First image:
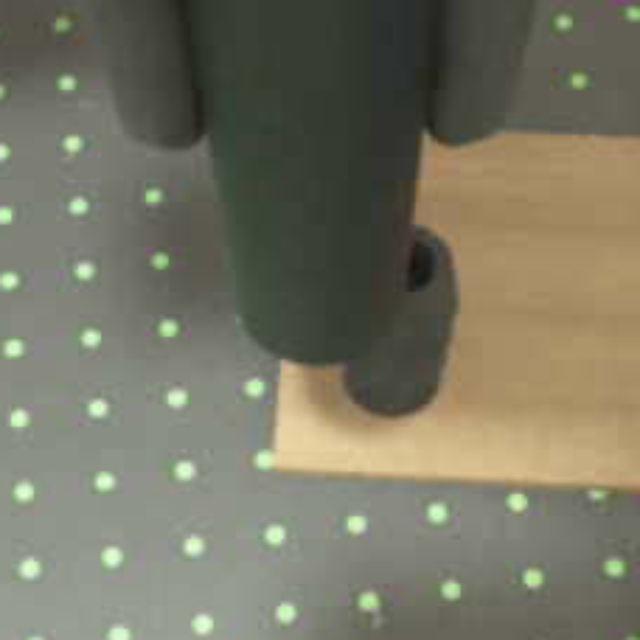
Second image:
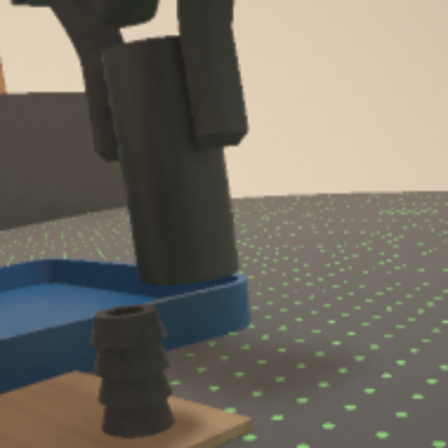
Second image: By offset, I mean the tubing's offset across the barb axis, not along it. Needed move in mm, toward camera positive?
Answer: -2 mm

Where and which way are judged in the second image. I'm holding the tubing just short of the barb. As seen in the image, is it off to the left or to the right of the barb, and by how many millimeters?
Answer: To the right, 11 mm

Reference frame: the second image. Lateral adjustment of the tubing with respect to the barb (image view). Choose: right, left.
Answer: Left
